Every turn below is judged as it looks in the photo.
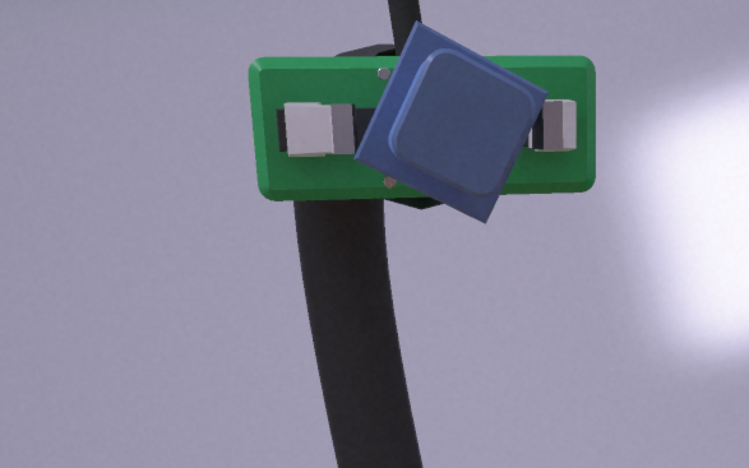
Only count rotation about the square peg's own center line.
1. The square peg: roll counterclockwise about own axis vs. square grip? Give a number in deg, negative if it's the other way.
-28

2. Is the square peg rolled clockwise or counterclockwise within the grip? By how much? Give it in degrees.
clockwise, 28 degrees

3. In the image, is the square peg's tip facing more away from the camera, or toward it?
toward
